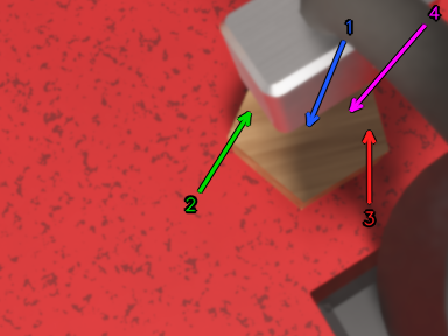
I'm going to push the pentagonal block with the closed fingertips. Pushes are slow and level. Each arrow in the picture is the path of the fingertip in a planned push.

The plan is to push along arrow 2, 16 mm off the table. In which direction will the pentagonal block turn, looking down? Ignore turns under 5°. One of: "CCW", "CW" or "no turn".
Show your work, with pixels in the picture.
The push goes from (200, 191) to (248, 114).
In the picture, it goes mostly up.
The center of mass is at (308, 128).
The push's line passes left of the center of mass.
Pushing up, left of the center of mass, turns it clockwise.
Answer: CW
